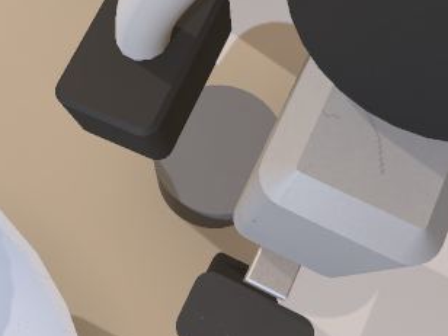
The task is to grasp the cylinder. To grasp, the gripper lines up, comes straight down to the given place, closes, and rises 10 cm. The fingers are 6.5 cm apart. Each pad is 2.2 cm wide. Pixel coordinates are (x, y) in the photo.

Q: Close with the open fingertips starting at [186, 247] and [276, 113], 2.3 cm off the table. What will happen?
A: It's held firmly, and lifts cleanly.
